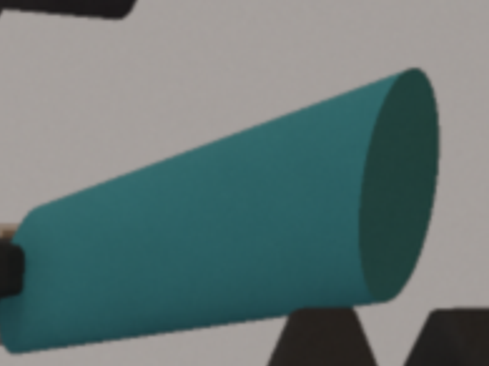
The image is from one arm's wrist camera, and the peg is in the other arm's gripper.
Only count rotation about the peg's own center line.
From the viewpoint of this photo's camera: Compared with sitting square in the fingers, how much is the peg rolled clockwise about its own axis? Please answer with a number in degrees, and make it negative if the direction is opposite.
+15
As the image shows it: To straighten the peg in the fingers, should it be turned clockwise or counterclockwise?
Counterclockwise
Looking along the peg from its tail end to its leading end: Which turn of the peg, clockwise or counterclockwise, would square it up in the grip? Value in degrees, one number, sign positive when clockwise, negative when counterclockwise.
+15
